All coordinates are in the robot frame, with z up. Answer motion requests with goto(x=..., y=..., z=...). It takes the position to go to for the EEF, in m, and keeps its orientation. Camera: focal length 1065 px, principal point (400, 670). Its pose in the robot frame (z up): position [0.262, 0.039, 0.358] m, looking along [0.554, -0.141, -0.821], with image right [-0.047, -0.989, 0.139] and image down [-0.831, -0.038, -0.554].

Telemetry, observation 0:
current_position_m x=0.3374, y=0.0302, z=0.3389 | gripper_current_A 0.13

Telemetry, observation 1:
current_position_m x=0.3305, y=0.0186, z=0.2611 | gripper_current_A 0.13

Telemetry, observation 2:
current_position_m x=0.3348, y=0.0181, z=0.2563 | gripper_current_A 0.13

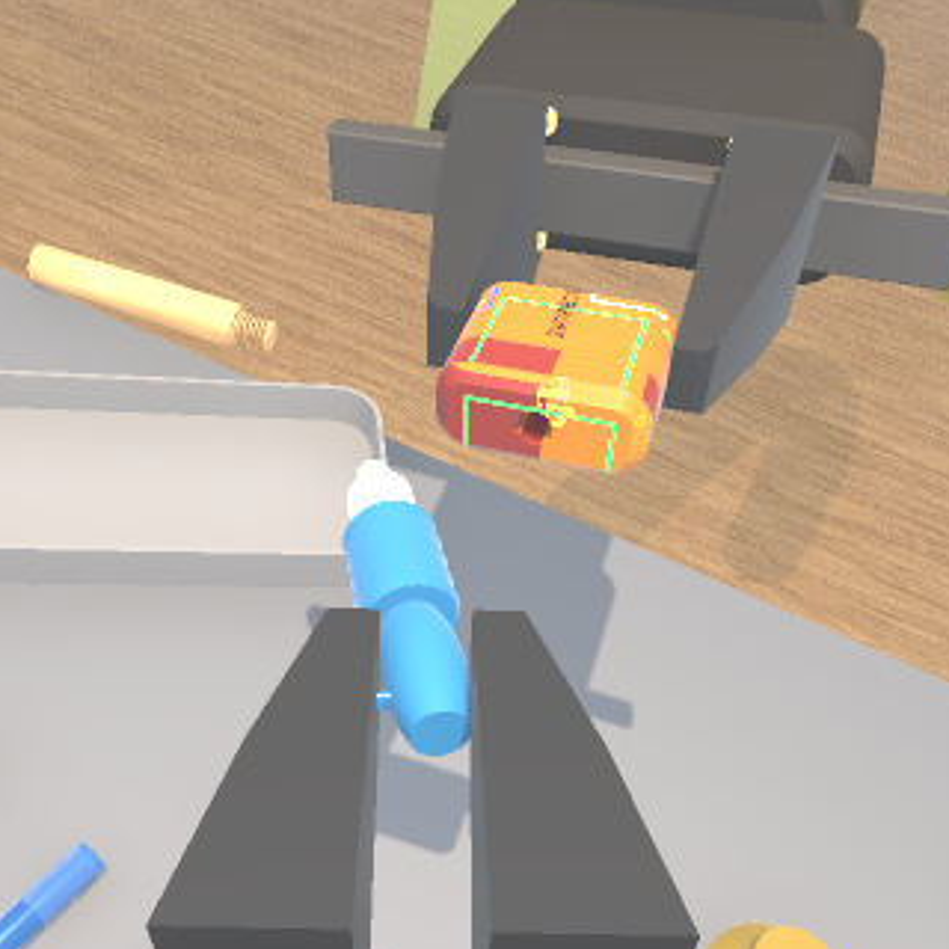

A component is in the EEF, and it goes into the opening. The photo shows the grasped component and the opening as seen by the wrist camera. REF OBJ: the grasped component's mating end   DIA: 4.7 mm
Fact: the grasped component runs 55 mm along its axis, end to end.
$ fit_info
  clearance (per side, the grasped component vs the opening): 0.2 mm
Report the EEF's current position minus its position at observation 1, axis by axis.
x=0.0043, y=-0.0005, z=-0.0048

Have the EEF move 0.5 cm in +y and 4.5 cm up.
goto(x=0.3348, y=0.0231, z=0.3013)

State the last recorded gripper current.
0.13 A

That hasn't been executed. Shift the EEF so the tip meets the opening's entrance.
goto(x=0.3318, y=-0.0028, z=0.2694)
